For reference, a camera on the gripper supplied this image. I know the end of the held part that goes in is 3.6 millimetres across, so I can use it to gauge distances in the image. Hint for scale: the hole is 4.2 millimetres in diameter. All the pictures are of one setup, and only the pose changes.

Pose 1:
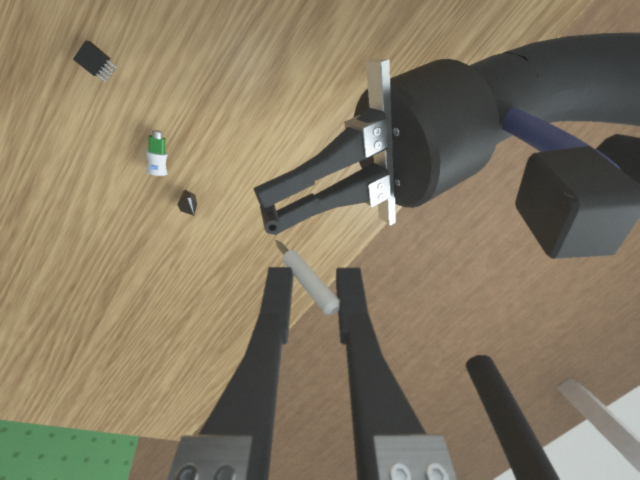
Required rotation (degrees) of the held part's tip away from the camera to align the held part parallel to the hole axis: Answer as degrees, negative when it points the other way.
3.1

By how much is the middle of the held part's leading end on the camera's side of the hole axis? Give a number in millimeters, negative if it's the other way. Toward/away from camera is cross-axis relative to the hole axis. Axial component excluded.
0
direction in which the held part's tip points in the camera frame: [-0.55, -0.53, 0.64]

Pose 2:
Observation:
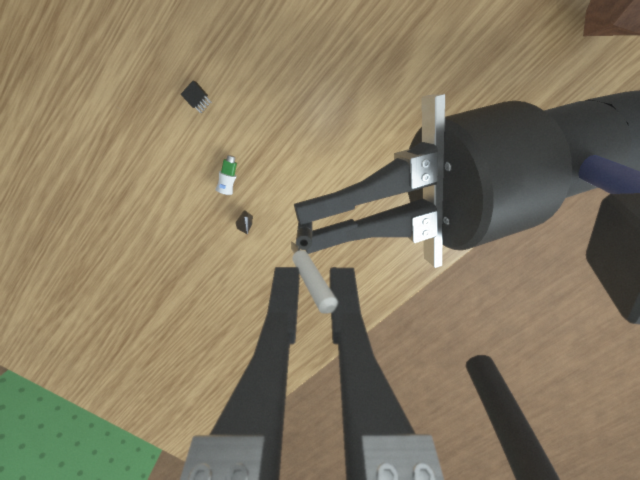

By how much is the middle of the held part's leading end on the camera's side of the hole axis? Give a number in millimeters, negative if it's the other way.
2
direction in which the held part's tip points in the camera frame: [-0.36, -0.48, 0.80]

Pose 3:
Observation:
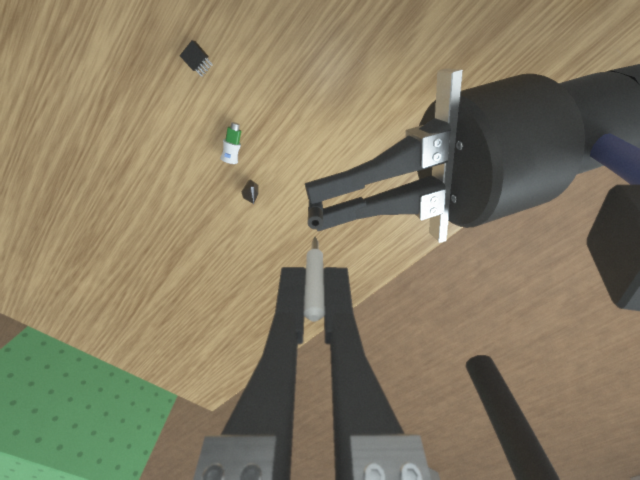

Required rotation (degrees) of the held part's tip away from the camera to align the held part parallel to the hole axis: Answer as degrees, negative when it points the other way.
0.0

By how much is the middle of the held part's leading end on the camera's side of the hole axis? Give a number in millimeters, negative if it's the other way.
0
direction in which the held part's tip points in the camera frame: [-0.01, -0.60, 0.80]

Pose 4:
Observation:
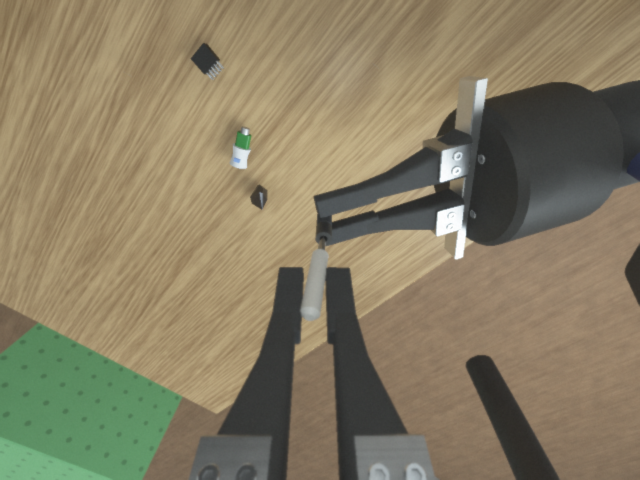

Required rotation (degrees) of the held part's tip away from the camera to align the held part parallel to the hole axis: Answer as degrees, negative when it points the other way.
0.0

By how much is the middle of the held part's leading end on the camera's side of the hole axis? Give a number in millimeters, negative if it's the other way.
1
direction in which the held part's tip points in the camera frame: [0.11, -0.60, 0.80]

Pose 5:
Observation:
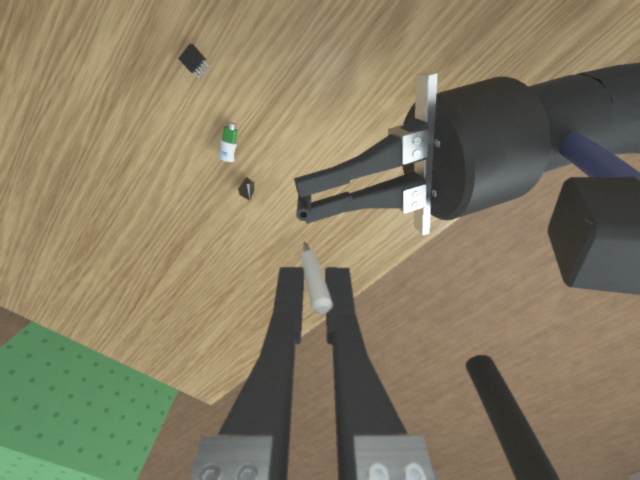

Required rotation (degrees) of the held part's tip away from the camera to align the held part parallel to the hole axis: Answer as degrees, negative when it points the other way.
-8.5
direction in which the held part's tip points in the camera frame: [-0.18, -0.48, 0.86]

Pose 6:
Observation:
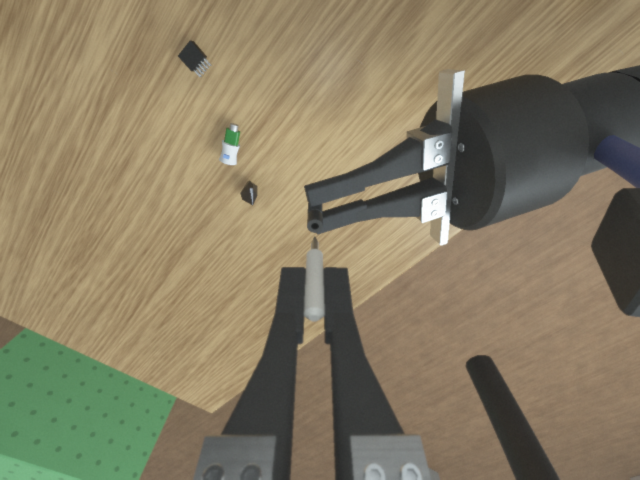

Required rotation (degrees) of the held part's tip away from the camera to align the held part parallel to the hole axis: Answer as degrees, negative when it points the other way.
0.0

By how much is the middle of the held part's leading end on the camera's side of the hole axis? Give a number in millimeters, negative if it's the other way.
0
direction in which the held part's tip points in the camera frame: [-0.01, -0.60, 0.80]

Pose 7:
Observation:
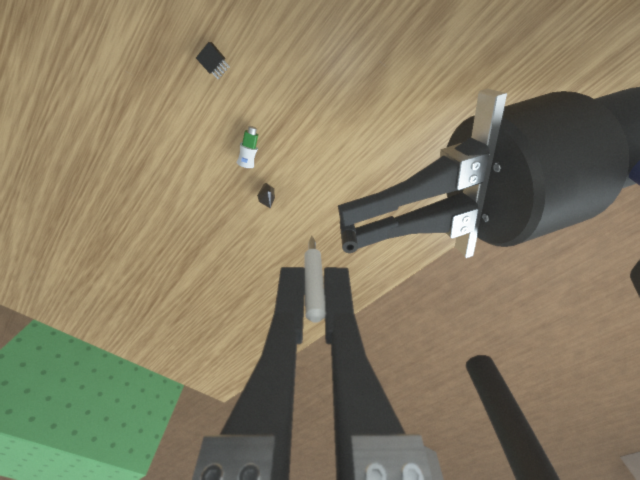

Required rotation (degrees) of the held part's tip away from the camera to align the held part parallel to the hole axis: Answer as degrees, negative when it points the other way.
-1.2

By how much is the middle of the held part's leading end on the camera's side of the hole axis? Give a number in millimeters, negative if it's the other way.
12
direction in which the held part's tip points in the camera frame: [-0.05, -0.62, 0.78]

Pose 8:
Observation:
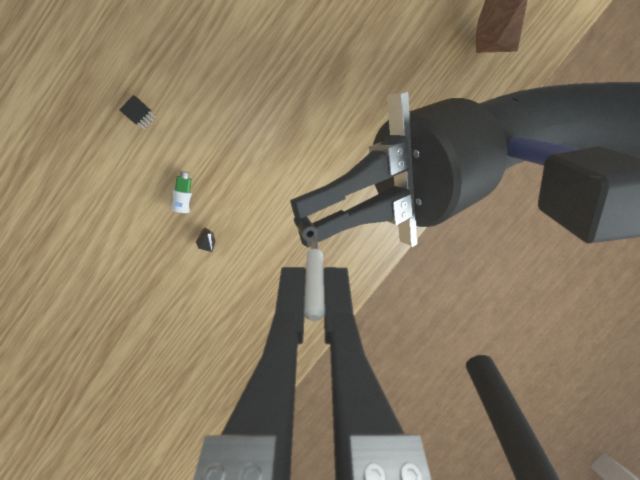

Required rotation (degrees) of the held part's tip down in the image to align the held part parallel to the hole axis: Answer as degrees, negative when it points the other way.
11.9

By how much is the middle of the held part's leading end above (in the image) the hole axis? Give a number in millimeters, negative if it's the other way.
3
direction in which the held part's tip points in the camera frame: [-0.01, -0.60, 0.80]
